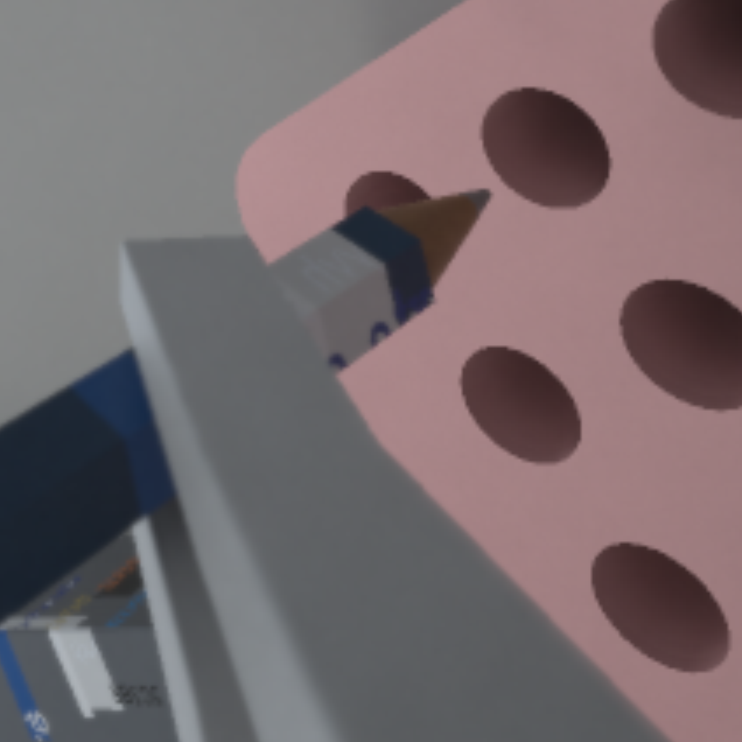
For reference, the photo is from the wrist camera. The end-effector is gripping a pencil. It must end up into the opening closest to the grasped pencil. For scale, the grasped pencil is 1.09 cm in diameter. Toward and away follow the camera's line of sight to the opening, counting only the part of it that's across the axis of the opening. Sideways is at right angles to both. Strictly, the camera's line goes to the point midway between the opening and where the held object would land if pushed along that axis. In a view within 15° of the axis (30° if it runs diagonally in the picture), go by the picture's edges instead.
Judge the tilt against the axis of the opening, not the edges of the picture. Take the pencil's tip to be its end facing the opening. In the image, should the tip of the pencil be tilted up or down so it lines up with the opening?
up
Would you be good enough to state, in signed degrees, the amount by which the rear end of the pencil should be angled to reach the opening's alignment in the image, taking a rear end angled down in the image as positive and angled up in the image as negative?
+3°
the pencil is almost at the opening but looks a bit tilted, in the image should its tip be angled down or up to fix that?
its tip should be angled up.
